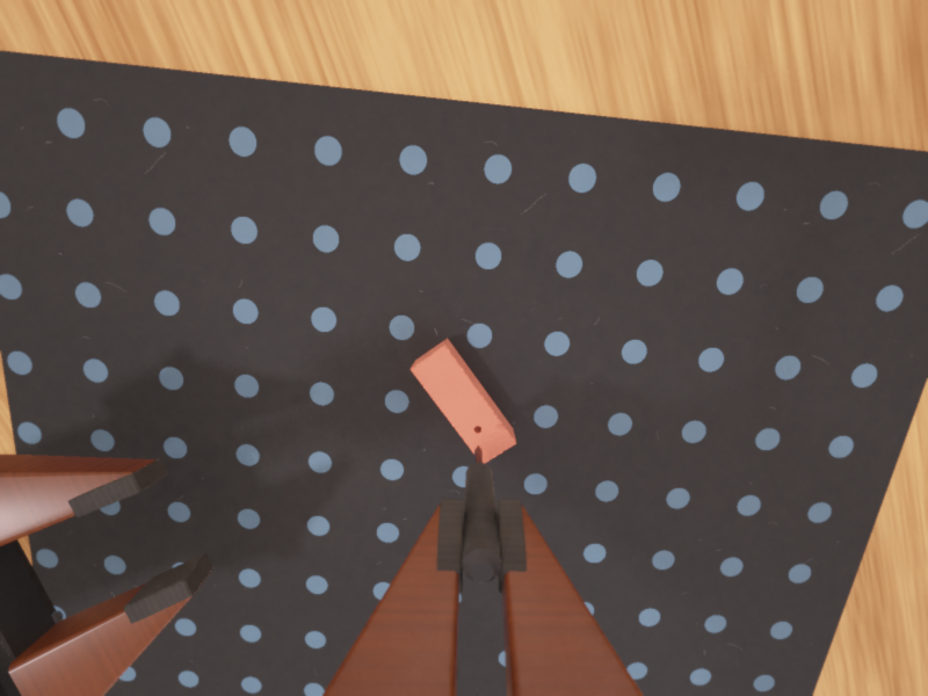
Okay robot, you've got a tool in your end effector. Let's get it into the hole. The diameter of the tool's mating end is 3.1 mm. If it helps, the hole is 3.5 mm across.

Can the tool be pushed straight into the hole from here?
Yes. It's lined up and straight, so slide it straight in.
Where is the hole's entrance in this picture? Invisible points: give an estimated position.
(477, 429)
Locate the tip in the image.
(478, 445)
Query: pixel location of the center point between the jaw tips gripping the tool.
(480, 511)
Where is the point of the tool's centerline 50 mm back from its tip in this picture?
(480, 528)
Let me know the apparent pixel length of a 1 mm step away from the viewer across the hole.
2.1
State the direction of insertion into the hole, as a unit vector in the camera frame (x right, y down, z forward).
[0.01, -0.20, 0.98]
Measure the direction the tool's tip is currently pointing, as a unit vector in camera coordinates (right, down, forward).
[0.01, -0.19, 0.98]
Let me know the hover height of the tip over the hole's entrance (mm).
15.4 mm
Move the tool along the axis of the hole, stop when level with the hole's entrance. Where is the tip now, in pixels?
(477, 429)
